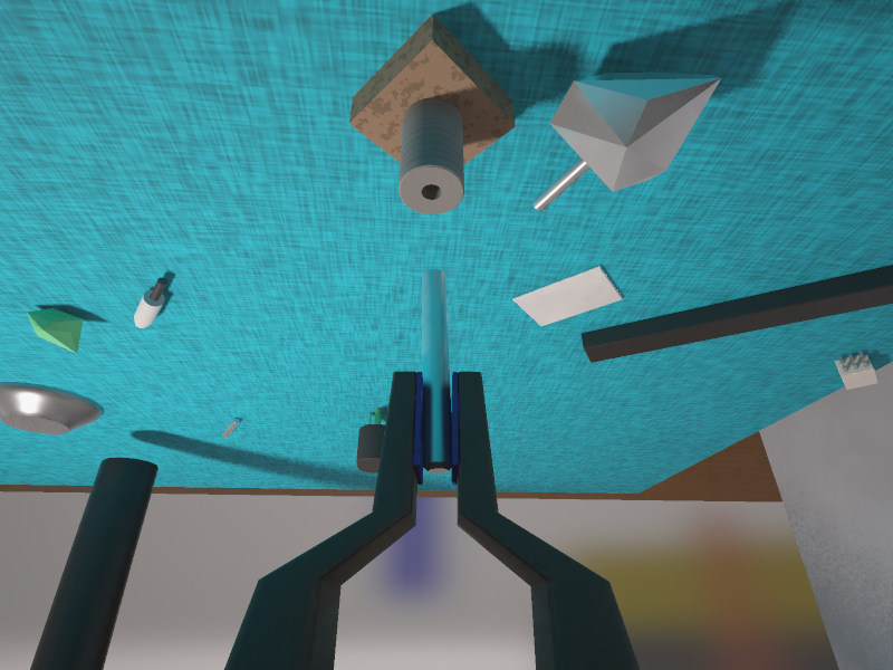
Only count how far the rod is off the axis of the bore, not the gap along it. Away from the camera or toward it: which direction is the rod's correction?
Away from the camera.
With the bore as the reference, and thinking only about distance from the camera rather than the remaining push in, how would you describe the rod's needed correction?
Further from the camera
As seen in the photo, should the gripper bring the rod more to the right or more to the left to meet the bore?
It should bring it more to the left.
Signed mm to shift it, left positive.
1 mm
